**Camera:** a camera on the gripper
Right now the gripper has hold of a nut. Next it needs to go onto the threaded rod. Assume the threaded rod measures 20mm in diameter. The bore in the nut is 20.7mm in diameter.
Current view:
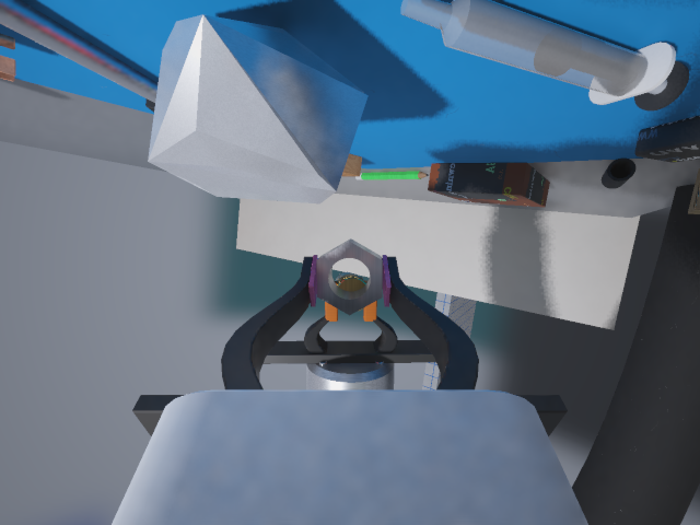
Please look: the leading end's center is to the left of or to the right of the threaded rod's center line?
left

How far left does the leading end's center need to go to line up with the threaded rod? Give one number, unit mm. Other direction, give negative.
-1.1

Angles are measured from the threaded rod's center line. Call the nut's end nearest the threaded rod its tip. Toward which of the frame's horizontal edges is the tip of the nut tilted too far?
Toward the top edge

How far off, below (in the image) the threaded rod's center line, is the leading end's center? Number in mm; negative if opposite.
-12.2

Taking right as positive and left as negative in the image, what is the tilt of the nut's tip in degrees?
5°

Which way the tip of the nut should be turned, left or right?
It should be turned to the left.
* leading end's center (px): (350, 272)
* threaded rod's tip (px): (352, 294)
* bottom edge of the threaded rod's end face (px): (352, 311)
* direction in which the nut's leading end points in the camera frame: [0.05, -0.15, 0.99]
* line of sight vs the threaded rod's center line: 5 deg
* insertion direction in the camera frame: [-0.03, 0.02, 1.00]

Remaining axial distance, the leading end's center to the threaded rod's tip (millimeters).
Unclear when looking along the axis: about 0 to 18 mm. A look from the side would help.
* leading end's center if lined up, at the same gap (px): (353, 295)
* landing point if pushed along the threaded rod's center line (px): (350, 272)
